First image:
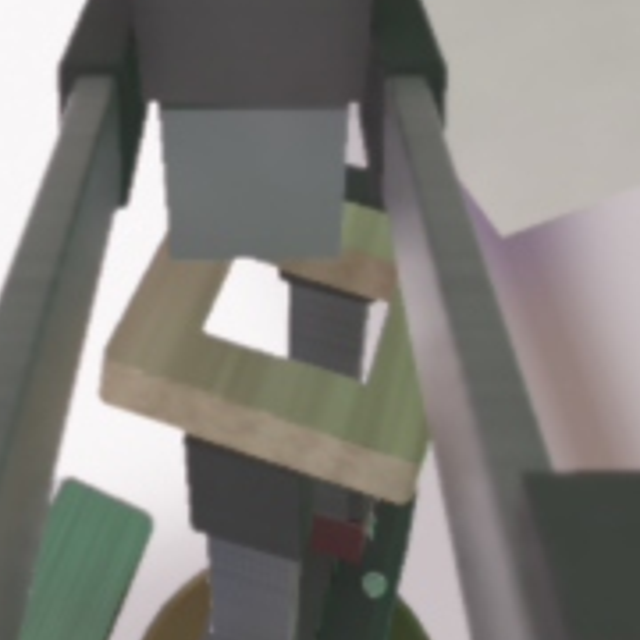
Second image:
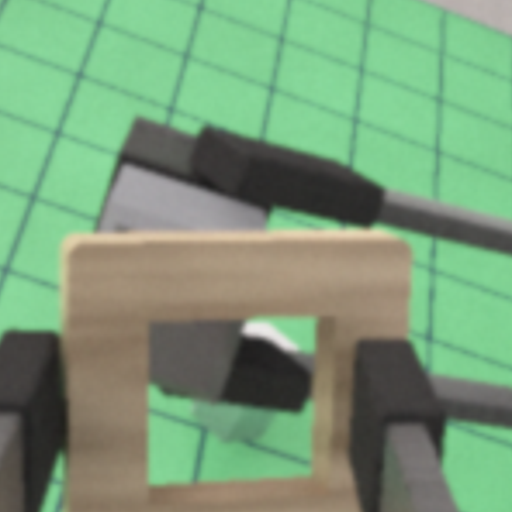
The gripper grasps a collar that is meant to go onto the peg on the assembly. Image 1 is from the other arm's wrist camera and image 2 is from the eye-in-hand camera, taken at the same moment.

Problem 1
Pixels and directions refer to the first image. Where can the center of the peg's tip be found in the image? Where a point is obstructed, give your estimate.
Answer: (254, 199)
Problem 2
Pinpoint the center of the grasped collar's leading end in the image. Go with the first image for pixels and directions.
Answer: (301, 293)
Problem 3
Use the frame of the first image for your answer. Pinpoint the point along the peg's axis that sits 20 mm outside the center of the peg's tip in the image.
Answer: (254, 285)
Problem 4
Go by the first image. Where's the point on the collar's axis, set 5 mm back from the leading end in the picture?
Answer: (295, 320)
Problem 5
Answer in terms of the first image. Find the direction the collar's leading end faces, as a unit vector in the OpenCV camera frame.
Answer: [0.16, -0.83, -0.54]
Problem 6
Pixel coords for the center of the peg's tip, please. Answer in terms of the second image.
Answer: (162, 309)
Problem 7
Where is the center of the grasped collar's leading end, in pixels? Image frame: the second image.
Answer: (226, 394)
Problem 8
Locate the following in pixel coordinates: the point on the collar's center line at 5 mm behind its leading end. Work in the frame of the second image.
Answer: (236, 405)
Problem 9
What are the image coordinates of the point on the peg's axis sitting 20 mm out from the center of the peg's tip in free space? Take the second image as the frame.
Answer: (154, 357)
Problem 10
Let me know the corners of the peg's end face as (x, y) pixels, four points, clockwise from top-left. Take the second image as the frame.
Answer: (116, 223), (251, 267), (206, 392), (75, 351)
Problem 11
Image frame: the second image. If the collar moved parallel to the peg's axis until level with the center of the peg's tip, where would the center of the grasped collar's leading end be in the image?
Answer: (226, 379)
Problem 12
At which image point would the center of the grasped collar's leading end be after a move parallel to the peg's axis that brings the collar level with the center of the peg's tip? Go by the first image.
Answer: (302, 266)
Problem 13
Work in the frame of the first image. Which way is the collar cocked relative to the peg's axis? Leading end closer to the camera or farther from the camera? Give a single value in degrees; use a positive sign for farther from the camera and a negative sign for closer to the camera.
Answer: 11
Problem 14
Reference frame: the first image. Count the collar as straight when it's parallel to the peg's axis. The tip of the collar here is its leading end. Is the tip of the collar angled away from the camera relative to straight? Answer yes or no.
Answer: yes
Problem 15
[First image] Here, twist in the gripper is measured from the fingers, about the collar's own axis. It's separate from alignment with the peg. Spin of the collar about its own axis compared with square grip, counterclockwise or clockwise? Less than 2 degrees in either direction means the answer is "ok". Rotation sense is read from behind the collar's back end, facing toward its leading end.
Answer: ok
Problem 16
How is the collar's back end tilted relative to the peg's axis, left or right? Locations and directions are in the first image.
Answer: left
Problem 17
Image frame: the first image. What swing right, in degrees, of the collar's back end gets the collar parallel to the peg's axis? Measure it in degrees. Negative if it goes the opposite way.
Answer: 8
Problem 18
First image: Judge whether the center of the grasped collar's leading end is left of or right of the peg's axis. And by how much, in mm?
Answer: right, 6 mm
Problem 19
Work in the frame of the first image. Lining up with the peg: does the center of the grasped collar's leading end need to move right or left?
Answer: left
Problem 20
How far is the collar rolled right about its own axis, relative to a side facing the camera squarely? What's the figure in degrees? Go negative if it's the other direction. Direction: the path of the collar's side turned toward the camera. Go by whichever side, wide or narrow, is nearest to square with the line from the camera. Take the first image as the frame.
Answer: -6
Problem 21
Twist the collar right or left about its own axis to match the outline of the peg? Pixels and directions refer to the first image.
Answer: right
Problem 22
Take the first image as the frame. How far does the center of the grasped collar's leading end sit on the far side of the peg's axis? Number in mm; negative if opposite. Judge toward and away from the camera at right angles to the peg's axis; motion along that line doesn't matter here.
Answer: -10
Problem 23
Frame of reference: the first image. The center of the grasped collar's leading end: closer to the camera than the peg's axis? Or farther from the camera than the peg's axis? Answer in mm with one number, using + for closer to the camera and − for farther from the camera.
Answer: 10
